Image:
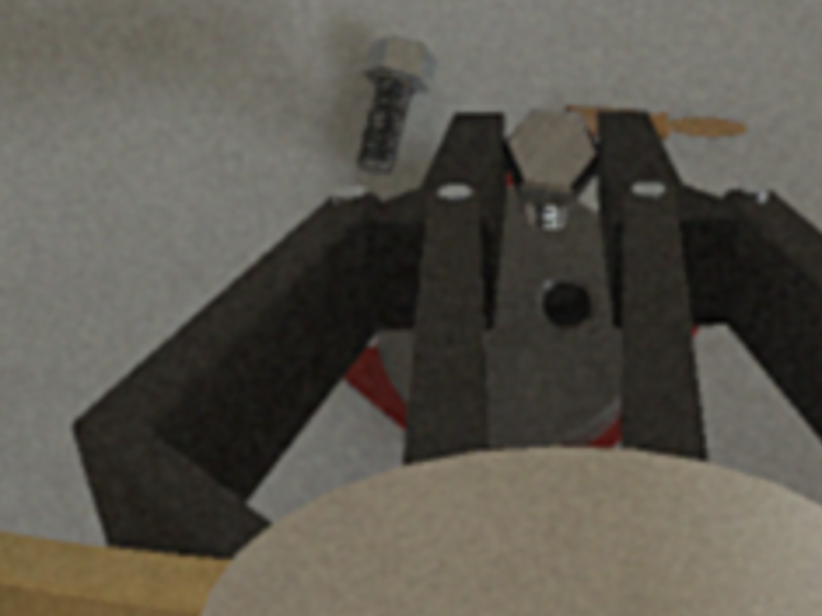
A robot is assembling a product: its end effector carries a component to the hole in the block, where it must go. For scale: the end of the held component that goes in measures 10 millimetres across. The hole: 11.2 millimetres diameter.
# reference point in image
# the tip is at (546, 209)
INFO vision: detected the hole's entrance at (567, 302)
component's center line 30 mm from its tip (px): (551, 154)
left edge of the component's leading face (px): (523, 208)
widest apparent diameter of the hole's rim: 50 px
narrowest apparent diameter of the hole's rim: 47 px
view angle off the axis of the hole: 18.7°
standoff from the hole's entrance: 21 mm
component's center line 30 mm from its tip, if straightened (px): (549, 143)
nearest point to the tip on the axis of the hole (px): (571, 269)
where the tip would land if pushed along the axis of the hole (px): (545, 247)

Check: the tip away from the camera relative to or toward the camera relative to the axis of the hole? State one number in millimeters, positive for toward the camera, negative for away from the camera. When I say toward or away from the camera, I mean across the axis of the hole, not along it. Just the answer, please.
-13

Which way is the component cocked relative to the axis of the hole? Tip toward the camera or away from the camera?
away

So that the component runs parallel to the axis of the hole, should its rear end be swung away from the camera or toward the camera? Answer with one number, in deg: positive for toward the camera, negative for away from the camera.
-4.2

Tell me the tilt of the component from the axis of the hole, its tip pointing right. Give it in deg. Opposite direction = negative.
-1.2

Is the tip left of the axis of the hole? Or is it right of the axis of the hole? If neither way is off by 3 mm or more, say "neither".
left
